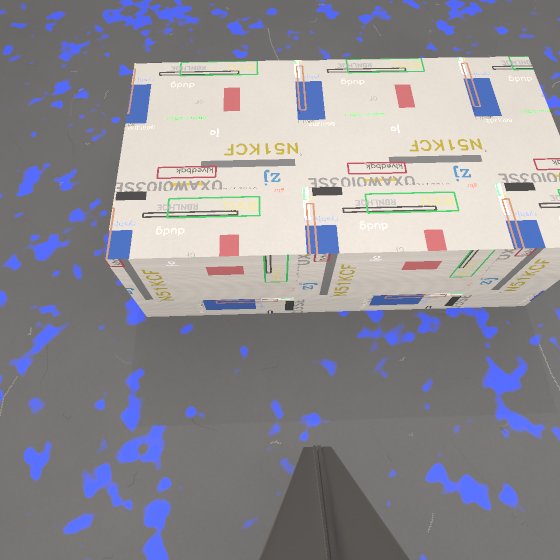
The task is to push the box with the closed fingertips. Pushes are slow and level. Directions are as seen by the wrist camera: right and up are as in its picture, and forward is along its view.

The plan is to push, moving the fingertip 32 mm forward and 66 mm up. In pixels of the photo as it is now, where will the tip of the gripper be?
[309, 214]

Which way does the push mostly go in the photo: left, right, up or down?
up

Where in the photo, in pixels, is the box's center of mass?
[335, 188]

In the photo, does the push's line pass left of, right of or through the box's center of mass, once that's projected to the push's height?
Left of it

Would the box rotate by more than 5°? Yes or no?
Yes
